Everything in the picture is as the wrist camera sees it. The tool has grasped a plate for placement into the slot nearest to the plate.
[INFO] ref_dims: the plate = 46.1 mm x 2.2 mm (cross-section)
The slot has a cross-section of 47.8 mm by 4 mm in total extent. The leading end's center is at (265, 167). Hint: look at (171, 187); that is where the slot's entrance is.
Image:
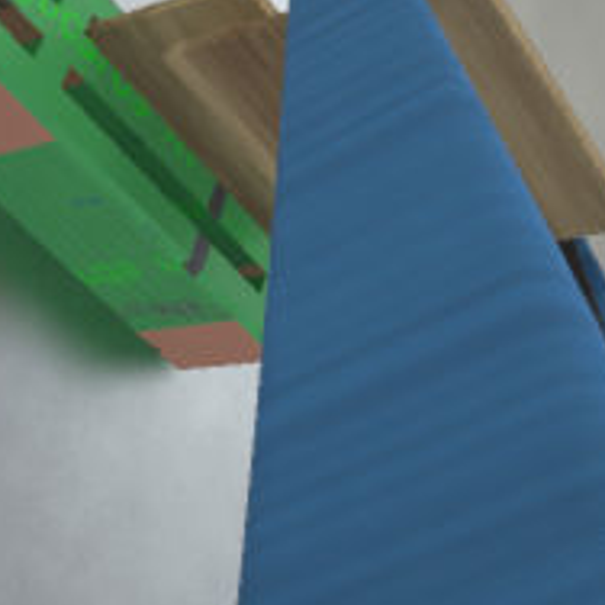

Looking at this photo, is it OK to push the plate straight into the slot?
Yes. It's lined up and straight, so push it straight in.
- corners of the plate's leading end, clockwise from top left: (166, 46), (354, 260), (351, 273), (161, 59)
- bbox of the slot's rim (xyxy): [60, 64, 267, 295]
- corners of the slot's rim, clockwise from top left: (70, 64), (267, 273), (260, 295), (60, 86)
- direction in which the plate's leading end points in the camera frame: [-0.74, 0.18, 0.65]
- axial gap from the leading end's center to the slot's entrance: 15.7 mm
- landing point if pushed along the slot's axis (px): (173, 186)
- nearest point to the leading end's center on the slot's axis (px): (264, 168)
